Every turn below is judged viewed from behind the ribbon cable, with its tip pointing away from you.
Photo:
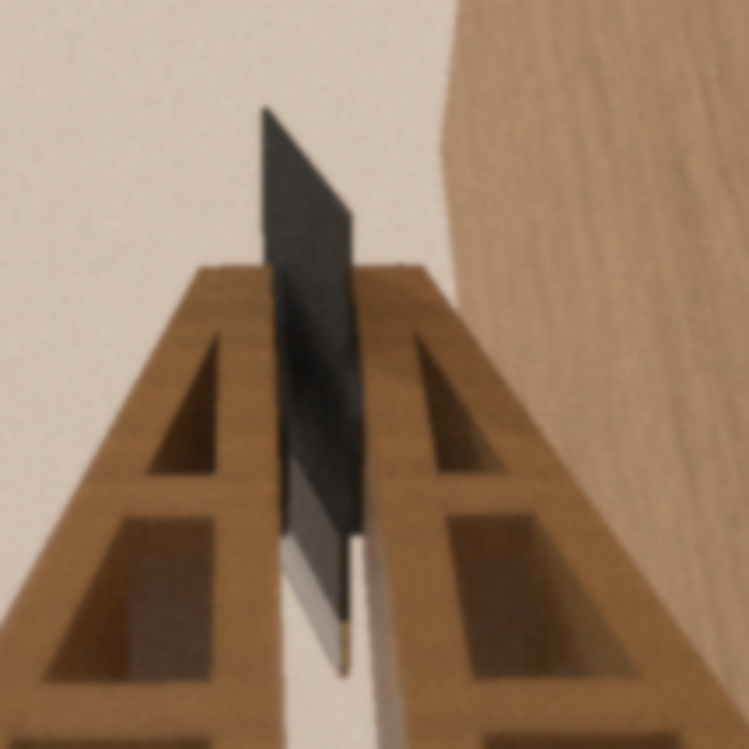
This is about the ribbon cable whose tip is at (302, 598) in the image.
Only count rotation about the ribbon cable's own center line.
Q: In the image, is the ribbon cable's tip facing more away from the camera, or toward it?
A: away

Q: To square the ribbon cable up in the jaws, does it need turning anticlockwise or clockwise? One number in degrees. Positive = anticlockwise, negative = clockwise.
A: -16

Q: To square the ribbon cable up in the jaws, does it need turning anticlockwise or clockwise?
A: clockwise
